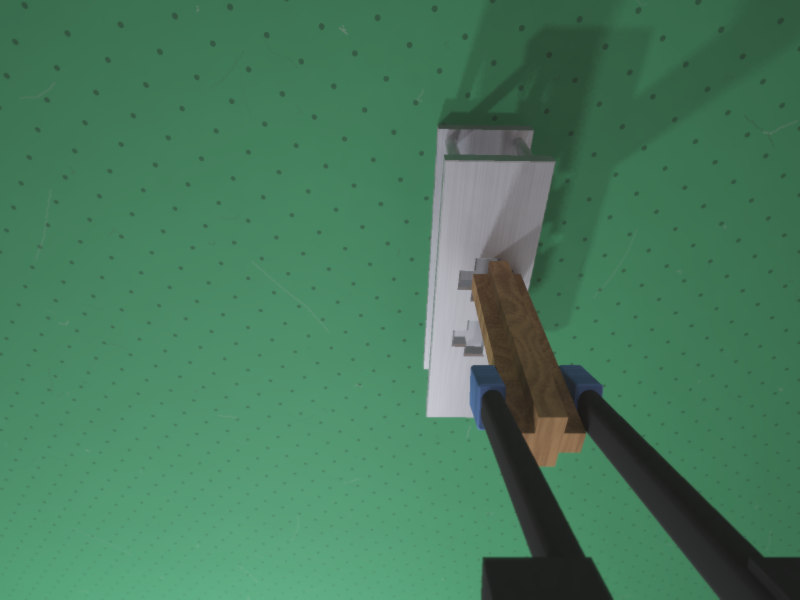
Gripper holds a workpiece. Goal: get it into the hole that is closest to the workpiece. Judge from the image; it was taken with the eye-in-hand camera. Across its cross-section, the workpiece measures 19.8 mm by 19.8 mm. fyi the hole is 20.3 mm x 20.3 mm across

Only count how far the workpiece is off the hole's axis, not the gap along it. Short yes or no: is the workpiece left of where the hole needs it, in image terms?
No
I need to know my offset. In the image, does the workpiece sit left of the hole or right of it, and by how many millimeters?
Right of it, 4.2 mm
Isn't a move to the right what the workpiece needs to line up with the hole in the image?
No
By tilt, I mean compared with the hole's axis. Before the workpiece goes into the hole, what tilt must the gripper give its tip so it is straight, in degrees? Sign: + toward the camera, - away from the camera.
+3.0°
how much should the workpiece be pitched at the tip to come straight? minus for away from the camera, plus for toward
+3.0°
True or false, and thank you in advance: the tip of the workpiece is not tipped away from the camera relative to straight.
False
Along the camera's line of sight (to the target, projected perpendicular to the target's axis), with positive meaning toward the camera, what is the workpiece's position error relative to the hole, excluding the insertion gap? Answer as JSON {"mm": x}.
{"mm": -1.7}
